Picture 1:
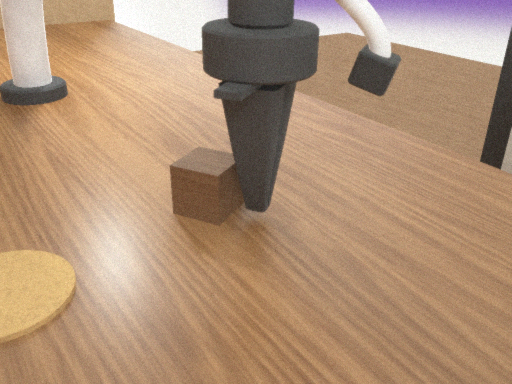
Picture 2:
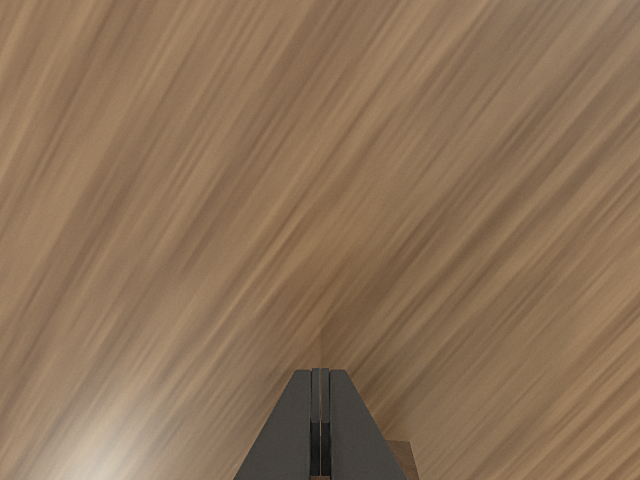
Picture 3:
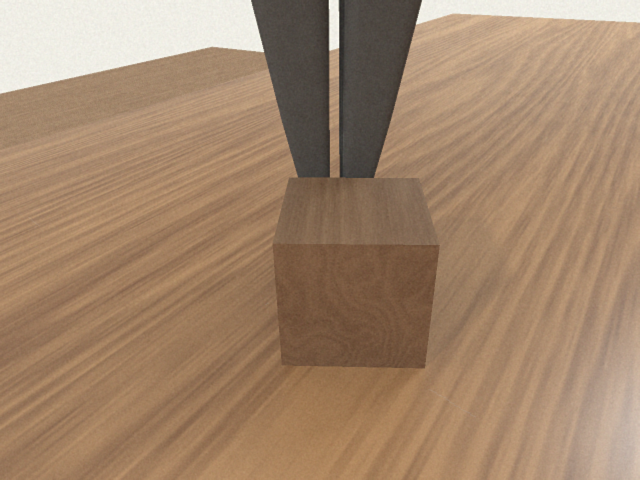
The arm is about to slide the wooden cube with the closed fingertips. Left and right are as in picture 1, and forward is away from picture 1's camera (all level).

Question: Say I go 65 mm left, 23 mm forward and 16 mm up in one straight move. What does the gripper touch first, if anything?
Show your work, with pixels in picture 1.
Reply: Path of the gripper's tip: (257, 208) to (184, 178)
Height above the table: 7 mm to 23 mm
After 7 mm, a finger hits the wooden cube at (241, 157).
Answer: The wooden cube
